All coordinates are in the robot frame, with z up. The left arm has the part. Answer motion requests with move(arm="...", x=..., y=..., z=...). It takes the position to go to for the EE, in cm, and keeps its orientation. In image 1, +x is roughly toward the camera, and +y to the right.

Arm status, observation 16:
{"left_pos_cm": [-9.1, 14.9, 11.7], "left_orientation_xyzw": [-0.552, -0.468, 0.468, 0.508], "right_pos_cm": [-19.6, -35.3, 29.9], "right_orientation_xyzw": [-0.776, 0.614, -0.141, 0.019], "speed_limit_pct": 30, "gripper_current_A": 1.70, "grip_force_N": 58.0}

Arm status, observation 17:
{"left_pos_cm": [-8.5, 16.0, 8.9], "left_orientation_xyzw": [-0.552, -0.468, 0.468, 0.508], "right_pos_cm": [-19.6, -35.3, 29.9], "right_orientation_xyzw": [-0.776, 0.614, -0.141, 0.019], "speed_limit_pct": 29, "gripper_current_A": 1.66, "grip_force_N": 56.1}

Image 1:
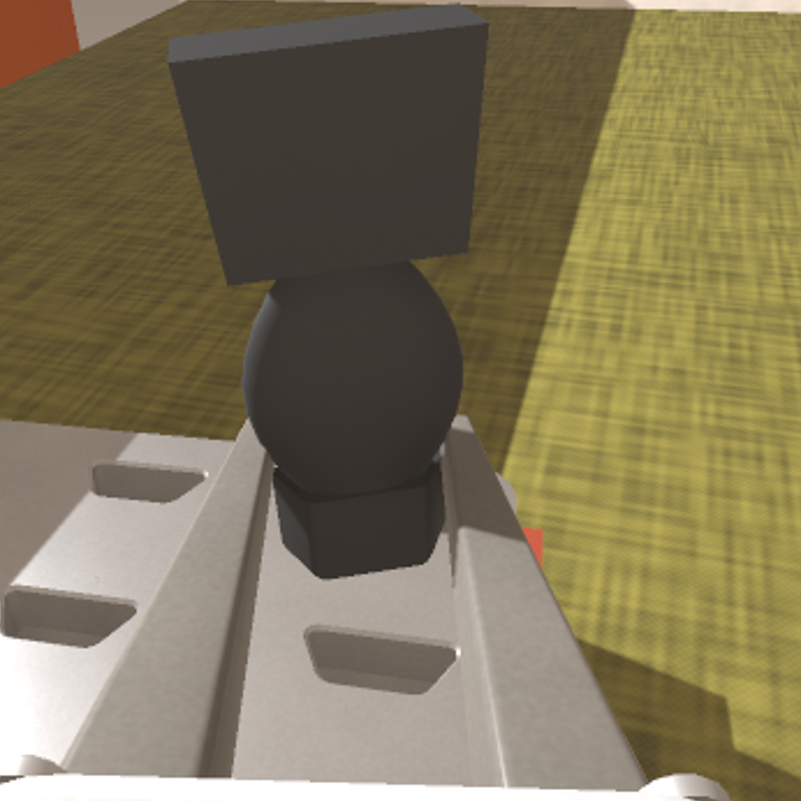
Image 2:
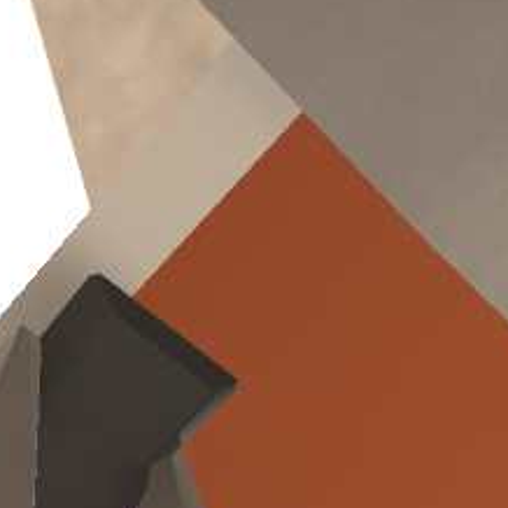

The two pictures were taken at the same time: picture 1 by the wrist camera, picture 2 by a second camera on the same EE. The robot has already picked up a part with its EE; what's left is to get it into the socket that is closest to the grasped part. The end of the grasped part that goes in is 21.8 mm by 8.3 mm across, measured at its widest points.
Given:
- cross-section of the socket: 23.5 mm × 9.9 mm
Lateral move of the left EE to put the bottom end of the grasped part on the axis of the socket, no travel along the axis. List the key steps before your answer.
Now at [-8.5, 16.0, 8.9]
Move by [-0.6, 0.2, 0.0]
x: -8.5 - 0.6 = -9.1
y: 16.0 + 0.2 = 16.2
z: 8.9 + 0.0 = 8.9
Final answer: move(arm="left", x=-9.1, y=16.2, z=8.9)
